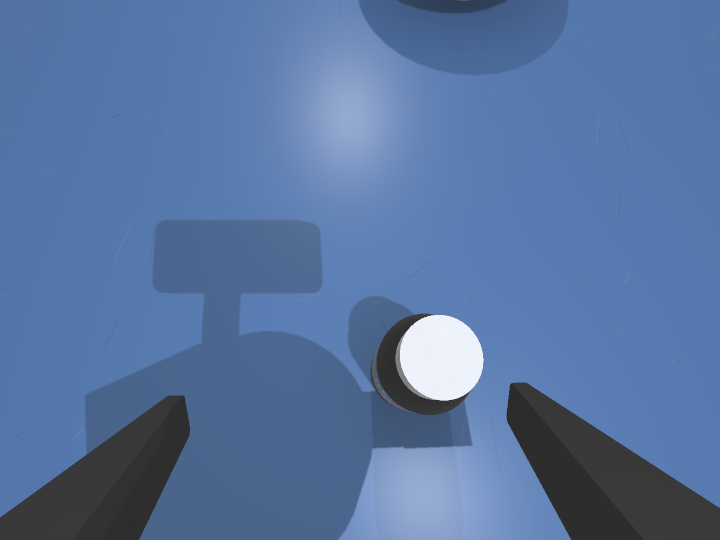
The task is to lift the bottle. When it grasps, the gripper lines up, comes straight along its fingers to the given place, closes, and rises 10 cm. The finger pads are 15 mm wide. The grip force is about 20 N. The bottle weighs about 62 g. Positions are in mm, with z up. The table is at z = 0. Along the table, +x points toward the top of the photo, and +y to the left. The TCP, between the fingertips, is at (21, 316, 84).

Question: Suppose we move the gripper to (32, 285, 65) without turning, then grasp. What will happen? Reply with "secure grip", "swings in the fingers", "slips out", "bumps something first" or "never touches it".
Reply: secure grip
